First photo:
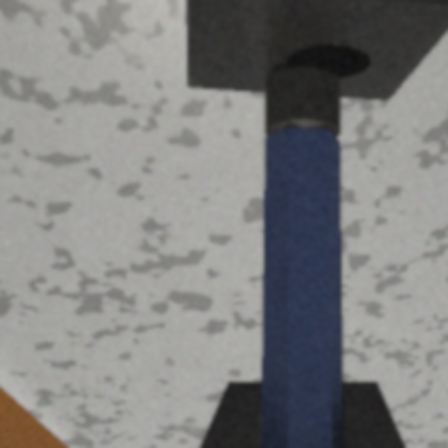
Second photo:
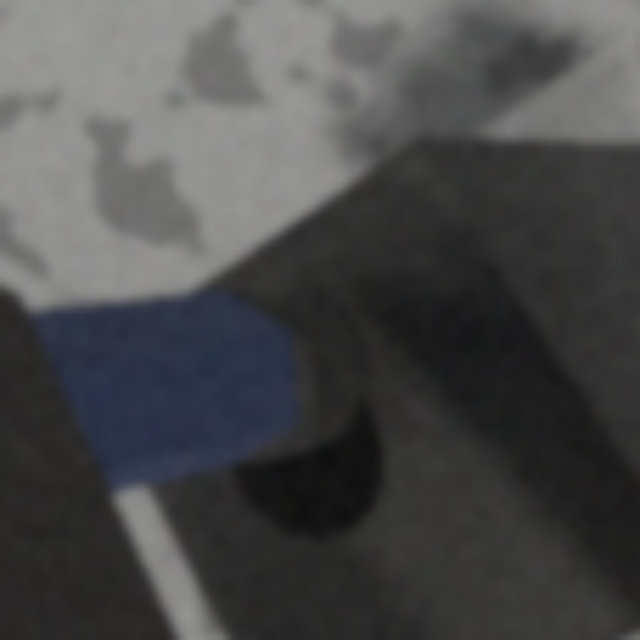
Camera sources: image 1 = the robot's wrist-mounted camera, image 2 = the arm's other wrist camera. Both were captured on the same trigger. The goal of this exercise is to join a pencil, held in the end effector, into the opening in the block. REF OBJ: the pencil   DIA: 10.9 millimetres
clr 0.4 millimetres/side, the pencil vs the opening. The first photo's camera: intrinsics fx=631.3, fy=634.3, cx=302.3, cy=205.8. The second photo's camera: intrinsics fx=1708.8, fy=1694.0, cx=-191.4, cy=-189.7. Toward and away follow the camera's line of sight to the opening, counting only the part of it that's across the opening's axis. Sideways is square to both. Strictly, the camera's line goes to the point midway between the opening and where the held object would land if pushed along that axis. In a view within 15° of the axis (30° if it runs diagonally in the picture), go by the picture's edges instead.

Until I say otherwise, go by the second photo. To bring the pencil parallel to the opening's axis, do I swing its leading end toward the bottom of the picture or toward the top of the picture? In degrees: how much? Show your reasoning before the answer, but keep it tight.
Leading end at [293, 363]
20 mm back along its center line: [140, 391]
If it were straight, that would be at [140, 391]
The difference has a component of 0.0 px toward the top of the picture
At about 17.64 px/mm, that's 0.0 / 17.64 = 0.0 mm
Its rear end leans asin(0.0 / 20) = 0° that way
Answer: 0 degrees
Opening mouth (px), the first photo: [328, 63]
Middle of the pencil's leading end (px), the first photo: [303, 77]
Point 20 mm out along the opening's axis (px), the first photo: [329, 207]
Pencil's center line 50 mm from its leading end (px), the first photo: [303, 445]
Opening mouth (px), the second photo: [302, 448]
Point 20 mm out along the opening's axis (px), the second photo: [150, 488]
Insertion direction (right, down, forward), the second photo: [0.66, 0.15, 0.73]
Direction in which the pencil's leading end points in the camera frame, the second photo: [0.66, 0.15, 0.73]
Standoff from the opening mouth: 0.2 mm
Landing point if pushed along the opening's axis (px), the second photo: [294, 362]
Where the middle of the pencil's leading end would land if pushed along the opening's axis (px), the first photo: [303, 76]

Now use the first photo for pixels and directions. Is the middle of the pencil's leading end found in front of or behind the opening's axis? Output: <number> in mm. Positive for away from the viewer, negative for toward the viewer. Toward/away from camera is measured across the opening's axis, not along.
4.3

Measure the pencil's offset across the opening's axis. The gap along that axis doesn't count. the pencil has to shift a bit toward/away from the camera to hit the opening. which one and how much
toward, 4.3 mm

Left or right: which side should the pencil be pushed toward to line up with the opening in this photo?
right

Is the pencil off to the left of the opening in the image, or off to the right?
It's off to the left.

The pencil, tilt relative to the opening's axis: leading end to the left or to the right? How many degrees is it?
0 degrees
